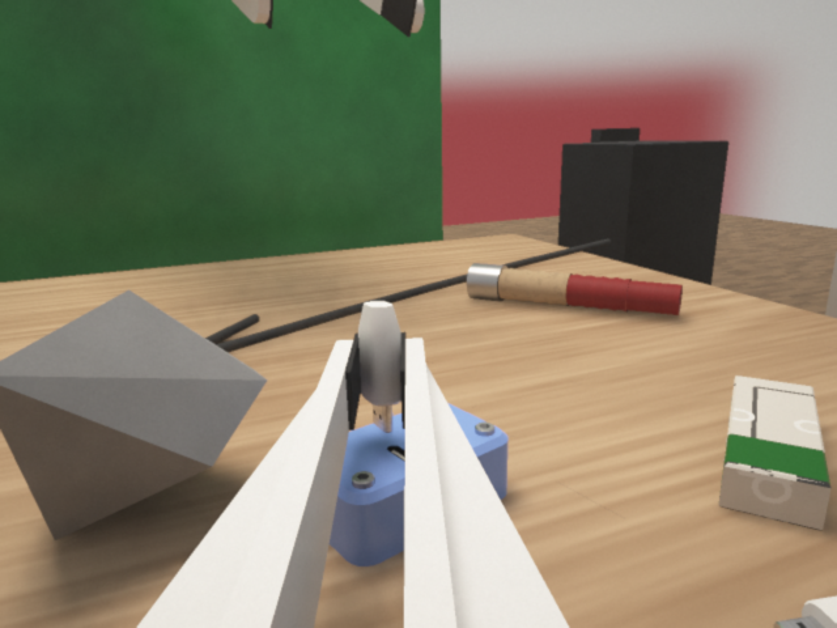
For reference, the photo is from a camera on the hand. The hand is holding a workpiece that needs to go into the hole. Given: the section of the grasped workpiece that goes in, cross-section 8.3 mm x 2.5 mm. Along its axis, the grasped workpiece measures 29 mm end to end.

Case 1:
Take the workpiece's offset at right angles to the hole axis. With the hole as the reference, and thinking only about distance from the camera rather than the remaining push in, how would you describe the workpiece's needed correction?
Closer to the camera

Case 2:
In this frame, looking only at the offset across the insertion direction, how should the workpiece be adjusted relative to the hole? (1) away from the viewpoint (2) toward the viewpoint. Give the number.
2

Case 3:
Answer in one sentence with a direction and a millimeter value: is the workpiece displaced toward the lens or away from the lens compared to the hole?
It is displaced 5 mm away from the lens.

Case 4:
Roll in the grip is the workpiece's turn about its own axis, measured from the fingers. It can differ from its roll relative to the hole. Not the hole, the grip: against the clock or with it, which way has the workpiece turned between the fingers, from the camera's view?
against

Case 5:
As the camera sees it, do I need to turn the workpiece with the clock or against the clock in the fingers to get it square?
with

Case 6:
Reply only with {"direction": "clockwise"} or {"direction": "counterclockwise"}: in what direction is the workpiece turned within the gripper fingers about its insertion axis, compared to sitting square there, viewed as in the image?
{"direction": "counterclockwise"}

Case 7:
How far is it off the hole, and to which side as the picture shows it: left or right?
4 mm to the left

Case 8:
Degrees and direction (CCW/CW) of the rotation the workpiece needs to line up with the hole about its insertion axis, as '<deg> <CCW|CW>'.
13 CCW

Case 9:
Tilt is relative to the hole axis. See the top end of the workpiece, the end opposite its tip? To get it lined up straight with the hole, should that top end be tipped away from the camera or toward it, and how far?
Toward the camera, 6 degrees.

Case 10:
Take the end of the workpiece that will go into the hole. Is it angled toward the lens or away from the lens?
Toward the lens
